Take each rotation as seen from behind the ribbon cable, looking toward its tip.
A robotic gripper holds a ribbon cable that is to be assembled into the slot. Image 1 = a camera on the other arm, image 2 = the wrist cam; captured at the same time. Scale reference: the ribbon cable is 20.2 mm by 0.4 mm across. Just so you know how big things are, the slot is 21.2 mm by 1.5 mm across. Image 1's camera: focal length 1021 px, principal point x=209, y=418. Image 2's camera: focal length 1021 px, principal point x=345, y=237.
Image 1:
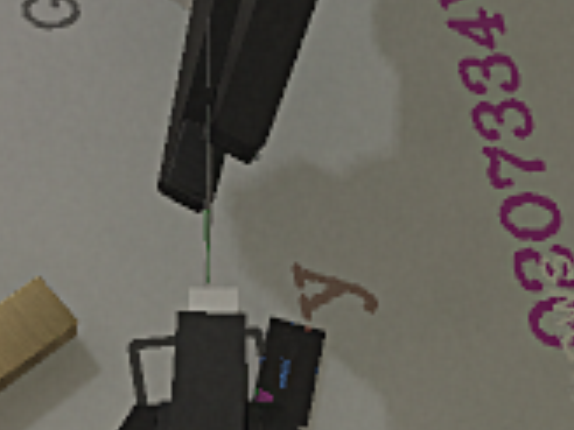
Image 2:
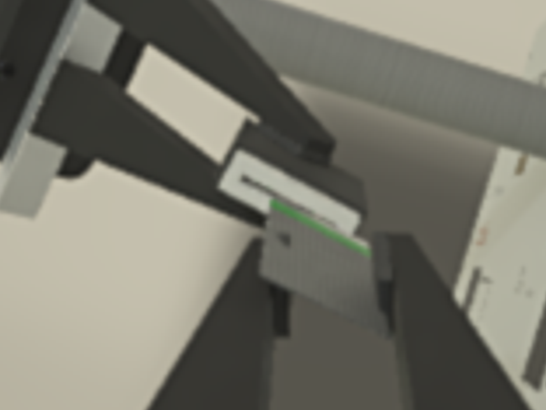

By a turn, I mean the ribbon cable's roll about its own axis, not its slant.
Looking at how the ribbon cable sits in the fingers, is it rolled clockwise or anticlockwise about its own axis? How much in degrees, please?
Clockwise, 30 degrees

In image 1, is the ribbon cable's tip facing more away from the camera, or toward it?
Toward

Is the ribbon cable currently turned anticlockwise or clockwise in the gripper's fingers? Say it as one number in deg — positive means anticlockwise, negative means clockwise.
-30
